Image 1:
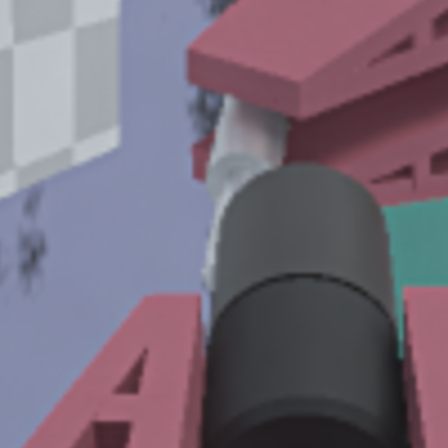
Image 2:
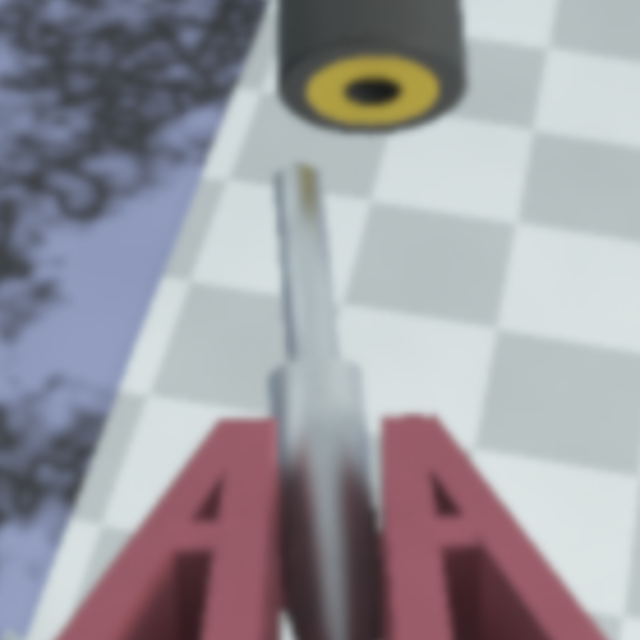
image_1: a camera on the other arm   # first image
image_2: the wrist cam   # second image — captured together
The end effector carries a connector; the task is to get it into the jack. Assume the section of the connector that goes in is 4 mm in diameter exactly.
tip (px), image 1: [222, 284]
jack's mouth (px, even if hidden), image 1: [302, 239]
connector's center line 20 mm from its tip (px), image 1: [244, 173]
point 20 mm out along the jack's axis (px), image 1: [301, 141]
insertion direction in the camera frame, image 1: [0.02, 0.51, -0.86]
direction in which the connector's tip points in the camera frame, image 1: [-0.05, 0.57, -0.82]
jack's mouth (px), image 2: [372, 91]
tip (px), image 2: [297, 172]
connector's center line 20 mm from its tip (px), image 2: [317, 402]
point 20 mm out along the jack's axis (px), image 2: [380, 334]
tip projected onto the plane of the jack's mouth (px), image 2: [297, 139]
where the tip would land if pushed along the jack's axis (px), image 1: [221, 301]
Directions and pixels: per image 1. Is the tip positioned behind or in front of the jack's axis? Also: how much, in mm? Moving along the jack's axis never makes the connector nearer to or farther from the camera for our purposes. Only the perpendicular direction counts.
6.5 mm behind
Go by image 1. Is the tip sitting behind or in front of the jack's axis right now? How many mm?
6.5 mm behind
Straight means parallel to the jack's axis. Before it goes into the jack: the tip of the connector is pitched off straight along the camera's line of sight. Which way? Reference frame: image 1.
Away from the lens
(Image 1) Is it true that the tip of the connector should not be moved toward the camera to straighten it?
No
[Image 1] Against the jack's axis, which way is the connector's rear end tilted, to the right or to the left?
right
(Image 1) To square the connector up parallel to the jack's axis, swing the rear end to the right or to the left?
left
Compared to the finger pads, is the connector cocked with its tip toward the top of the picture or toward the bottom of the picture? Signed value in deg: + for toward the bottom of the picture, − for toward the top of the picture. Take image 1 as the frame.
+4
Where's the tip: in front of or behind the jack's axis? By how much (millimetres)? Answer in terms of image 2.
7.3 mm behind
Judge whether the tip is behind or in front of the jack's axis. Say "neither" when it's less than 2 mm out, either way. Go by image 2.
behind
